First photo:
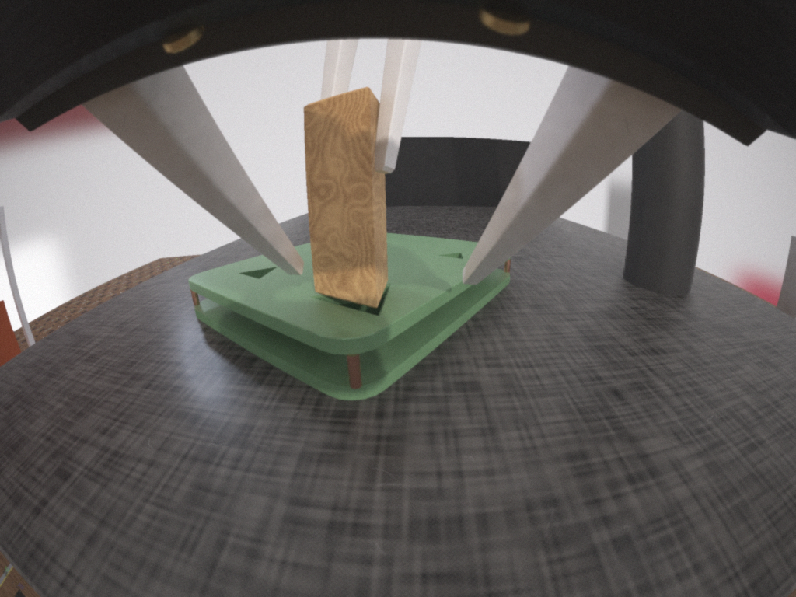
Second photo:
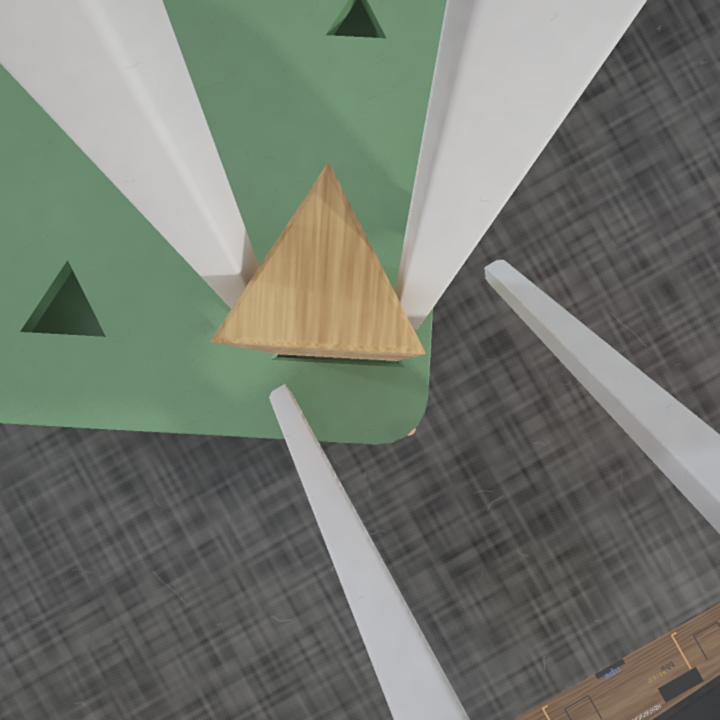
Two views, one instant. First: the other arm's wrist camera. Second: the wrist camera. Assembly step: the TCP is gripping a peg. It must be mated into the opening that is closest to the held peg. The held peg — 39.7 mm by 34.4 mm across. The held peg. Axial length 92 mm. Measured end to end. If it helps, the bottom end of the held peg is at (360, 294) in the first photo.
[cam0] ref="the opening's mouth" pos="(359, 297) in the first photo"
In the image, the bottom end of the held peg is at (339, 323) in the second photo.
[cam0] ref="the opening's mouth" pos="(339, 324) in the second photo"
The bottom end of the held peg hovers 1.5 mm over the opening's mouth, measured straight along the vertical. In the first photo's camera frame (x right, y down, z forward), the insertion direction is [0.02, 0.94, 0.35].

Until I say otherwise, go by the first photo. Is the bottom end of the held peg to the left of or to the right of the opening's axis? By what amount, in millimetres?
right, 0.3 mm

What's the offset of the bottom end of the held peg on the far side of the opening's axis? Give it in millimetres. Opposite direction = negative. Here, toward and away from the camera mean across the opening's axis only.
+0.3
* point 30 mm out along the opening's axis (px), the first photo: (356, 236)
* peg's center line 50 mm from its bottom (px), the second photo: (332, 308)
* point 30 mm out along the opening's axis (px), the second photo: (335, 317)
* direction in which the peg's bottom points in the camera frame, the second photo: [0.00, 0.02, 1.00]
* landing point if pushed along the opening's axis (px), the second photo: (339, 323)
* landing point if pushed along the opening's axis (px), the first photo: (360, 297)

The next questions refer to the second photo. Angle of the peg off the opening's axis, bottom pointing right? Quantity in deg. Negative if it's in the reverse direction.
0
